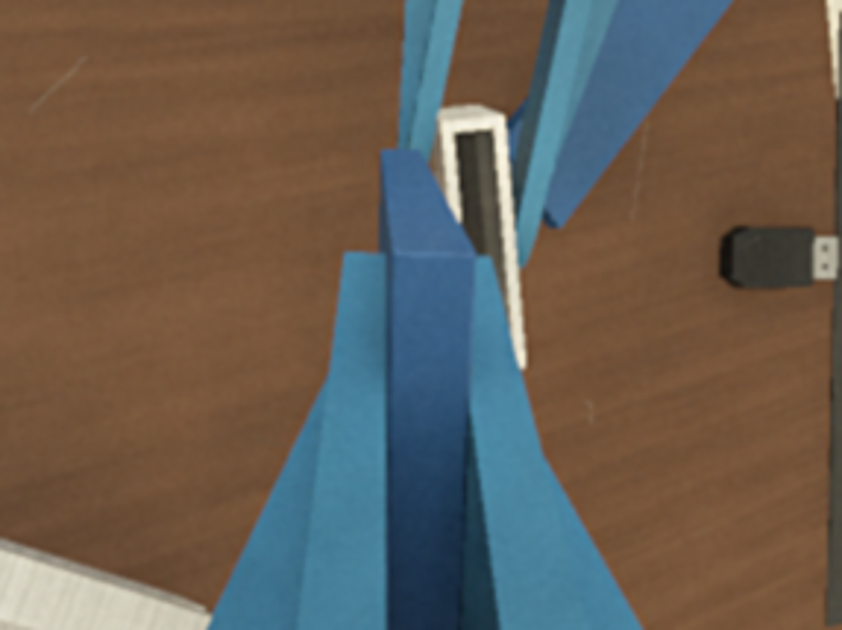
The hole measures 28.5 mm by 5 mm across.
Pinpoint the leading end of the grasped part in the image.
(396, 266)
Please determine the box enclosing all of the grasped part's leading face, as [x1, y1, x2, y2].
[374, 148, 419, 382]
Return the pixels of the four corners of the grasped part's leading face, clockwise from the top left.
(380, 148), (419, 149), (411, 382), (374, 381)
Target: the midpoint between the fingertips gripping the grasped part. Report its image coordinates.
(410, 340)
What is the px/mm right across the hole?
8.2
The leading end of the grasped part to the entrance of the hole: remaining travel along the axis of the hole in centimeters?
Unclear from nearly end-on: about 0.00 to 1.50 cm. A look from the side would settle it.
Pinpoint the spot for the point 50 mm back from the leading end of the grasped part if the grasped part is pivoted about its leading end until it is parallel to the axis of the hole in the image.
(404, 350)
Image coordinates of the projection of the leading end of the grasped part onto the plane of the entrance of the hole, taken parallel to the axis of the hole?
(395, 261)
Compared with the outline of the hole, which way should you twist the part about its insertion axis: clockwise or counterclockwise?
Twist it counterclockwise.
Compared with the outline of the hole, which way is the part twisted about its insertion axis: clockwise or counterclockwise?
It's twisted clockwise.
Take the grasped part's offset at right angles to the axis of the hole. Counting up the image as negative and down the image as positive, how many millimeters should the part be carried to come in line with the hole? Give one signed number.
-1.9 mm
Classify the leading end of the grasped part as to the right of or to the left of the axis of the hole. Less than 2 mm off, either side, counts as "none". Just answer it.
Left
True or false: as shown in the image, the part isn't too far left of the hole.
False
